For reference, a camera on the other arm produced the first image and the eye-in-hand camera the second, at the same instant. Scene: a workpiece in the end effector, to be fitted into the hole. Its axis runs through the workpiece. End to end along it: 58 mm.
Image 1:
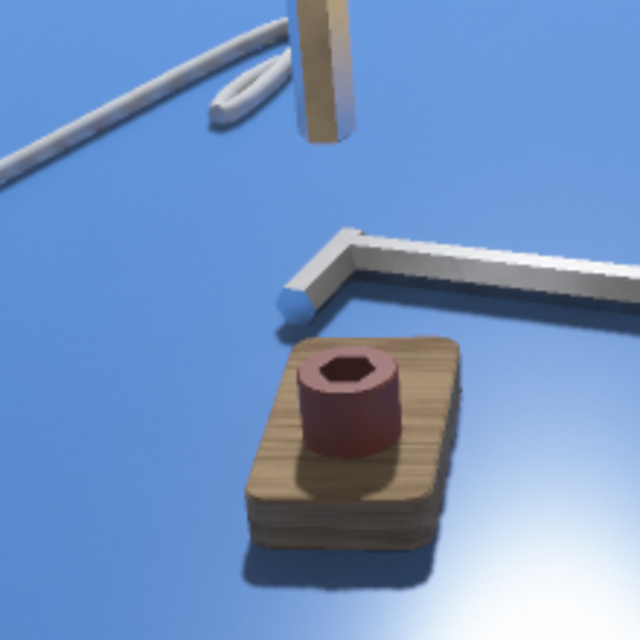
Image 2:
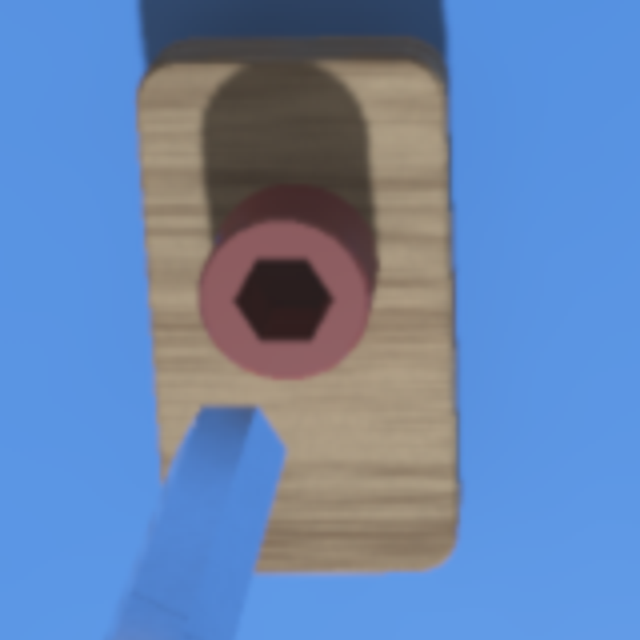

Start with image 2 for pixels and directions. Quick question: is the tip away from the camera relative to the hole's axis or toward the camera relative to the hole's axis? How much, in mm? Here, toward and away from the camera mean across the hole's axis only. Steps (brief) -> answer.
Image 2: tip at (232, 447), hole at (283, 300)
Image 1: tip at (327, 135), hole at (347, 369)
Let g be the gap along the axis, d the offset away from image 2's camera, and s the offset to the right in image 2
s ≈ -0.1 mm
In image 2 it looks 10.4 mm out along the axis: 0.33 g + 0.95 d = 10.4
In image 1 it looks 28.5 mm out along the axis: 0.88 g + 0.41 d + 0.24 s = 28.5
Solving: g = 32.6 mm, d = -0.4 mm
=> toward, 0.4 mm
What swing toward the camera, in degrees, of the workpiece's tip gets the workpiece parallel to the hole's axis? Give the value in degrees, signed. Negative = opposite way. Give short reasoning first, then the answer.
If it were straight, the workpiece would be seen about 22° from end-on
It's seen about 23° from end-on
Its rear end leans 23 - 22 = 1° away from the camera, so its tip points toward the camera
=> -1
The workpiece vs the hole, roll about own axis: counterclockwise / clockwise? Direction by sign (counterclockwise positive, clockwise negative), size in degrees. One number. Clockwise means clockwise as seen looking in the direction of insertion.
0
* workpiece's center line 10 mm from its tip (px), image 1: (320, 54)
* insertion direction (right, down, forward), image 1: [0.11, 0.78, 0.61]
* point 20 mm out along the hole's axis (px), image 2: (254, 387)
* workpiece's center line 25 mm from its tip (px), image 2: (179, 609)
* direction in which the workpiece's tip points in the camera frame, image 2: [0.00, -0.32, 0.95]
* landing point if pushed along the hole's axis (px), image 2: (283, 297)
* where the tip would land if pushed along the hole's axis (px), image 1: (346, 369)
